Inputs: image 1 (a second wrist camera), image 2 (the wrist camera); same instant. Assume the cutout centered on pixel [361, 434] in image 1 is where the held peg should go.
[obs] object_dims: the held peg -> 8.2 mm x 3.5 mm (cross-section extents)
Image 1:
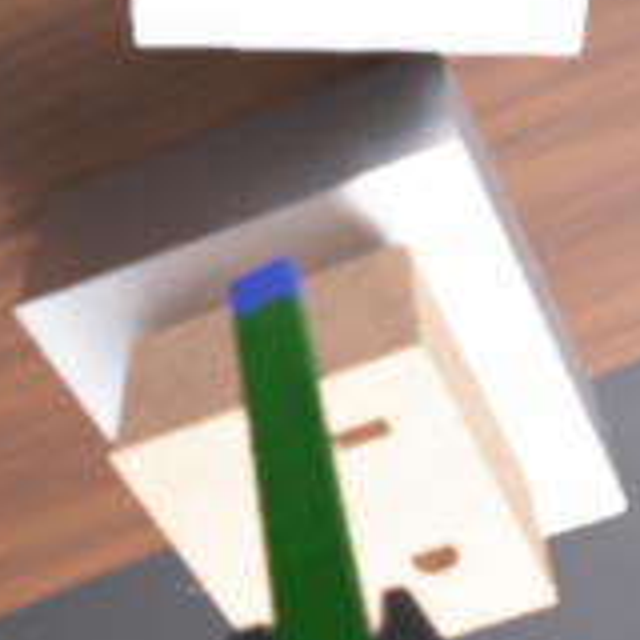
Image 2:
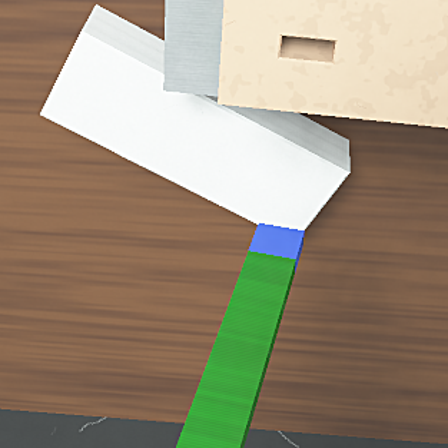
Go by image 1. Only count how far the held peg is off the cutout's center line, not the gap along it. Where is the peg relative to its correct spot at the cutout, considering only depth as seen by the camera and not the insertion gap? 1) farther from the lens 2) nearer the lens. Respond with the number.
2

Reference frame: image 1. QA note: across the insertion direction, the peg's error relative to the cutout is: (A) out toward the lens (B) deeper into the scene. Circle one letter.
A

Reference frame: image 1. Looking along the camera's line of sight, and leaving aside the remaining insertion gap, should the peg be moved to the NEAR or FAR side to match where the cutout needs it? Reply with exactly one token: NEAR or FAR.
FAR

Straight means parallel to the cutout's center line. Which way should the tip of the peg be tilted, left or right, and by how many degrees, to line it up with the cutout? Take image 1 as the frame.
Right, 7 degrees

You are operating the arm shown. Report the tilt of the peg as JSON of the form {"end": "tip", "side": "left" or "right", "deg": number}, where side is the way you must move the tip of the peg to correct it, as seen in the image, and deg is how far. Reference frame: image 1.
{"end": "tip", "side": "right", "deg": 7}

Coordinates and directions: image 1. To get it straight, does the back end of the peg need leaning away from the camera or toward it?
Away from the camera

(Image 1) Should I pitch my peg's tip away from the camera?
No.

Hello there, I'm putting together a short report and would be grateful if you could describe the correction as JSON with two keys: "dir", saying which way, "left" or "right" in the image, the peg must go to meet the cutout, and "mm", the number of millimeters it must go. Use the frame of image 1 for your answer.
{"dir": "right", "mm": 13}

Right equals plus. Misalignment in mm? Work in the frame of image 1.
-13 mm

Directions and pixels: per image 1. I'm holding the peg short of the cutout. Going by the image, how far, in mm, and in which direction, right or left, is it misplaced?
13 mm, left
